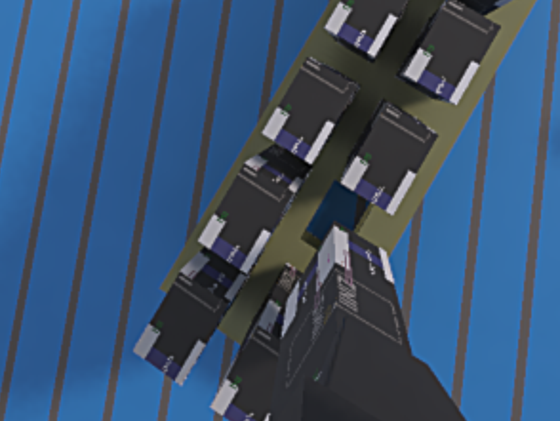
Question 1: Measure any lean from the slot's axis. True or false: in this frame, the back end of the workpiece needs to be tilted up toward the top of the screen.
True
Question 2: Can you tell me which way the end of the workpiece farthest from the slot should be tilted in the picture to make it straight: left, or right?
Left
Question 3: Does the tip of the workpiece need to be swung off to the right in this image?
Yes.
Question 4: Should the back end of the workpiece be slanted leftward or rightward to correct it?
It should be slanted leftward.
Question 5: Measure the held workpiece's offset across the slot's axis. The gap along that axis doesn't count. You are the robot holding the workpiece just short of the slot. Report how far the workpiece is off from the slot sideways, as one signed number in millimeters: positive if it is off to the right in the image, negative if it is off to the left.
+3.3 mm
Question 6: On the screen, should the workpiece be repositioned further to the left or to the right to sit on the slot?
It should be repositioned further to the left.
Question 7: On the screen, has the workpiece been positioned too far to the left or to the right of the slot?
It has been positioned too far to the right.
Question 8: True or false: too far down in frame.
True
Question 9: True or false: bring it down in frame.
False
